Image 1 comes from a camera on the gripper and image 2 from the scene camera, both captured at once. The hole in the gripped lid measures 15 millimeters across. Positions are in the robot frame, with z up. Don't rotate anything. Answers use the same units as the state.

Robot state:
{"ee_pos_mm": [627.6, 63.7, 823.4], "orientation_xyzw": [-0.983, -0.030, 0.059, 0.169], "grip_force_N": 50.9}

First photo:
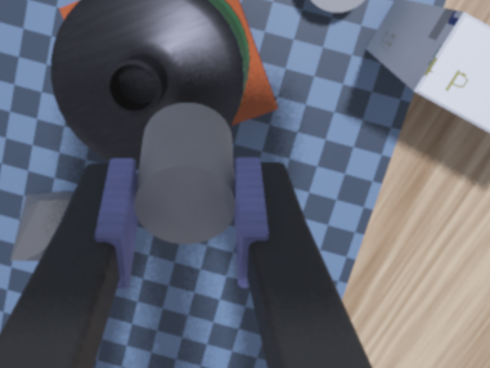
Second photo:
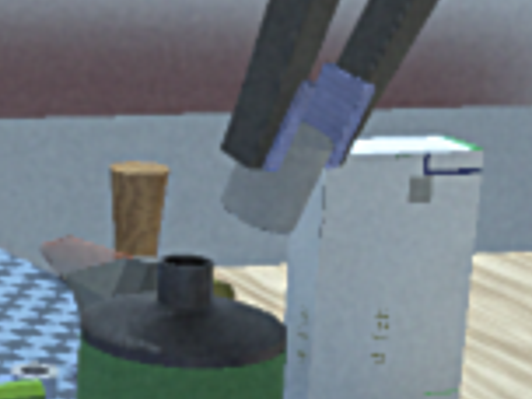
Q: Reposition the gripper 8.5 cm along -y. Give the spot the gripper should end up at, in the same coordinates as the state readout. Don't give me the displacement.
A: [627.6, -21.3, 823.4]
